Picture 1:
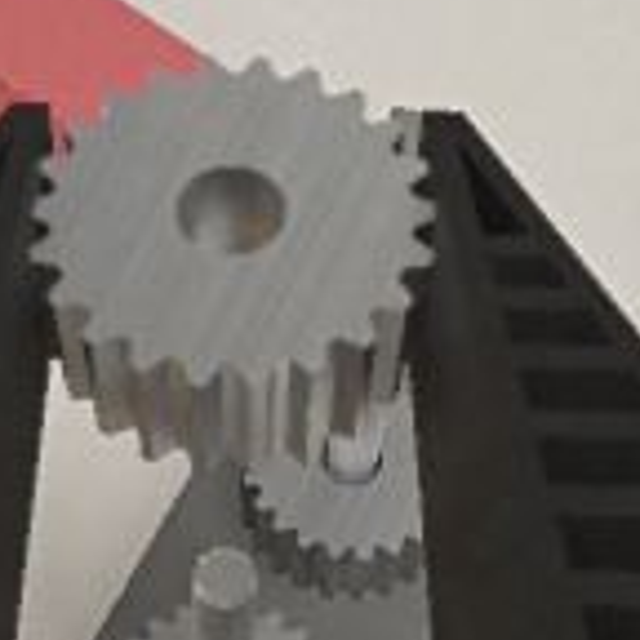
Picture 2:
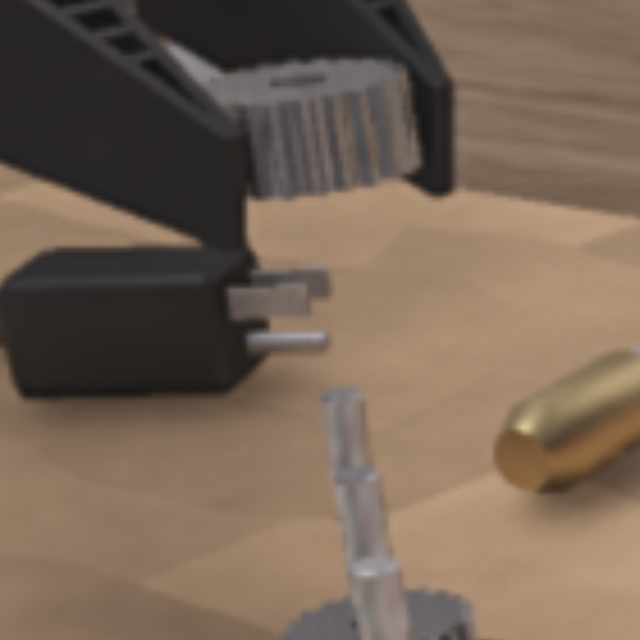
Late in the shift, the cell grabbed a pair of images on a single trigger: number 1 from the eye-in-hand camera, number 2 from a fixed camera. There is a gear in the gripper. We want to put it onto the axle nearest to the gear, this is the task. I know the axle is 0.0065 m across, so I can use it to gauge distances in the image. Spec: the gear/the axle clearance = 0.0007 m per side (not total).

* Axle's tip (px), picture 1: [224, 576]
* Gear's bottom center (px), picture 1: [232, 310]
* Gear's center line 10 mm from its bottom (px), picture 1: [231, 234]
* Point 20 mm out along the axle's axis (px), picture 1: [227, 479]
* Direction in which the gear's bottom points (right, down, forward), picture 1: [0.04, 0.54, 0.84]
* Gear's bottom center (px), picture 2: [312, 175]
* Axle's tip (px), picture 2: [356, 472]
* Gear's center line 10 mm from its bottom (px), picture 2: [301, 103]
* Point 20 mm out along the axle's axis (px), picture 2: [334, 337]
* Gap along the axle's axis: 4.36 cm
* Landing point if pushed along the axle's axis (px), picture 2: [361, 475]
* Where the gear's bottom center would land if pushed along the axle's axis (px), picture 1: [226, 559]

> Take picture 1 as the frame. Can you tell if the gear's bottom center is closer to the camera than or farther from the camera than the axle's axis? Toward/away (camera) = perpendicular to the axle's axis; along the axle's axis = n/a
Farther

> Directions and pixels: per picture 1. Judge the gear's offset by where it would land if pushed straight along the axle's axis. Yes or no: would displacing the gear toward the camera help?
Yes

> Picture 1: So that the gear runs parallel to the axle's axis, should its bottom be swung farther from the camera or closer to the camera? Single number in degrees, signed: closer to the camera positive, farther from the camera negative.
2

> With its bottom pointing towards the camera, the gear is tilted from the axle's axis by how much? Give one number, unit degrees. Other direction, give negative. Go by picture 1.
-2

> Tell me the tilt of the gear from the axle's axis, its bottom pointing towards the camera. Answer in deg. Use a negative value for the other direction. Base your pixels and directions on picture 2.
2

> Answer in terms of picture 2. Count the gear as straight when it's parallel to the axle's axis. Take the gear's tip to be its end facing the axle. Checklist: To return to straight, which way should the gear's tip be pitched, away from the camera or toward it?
The tip should be pitched 2° away from the camera.
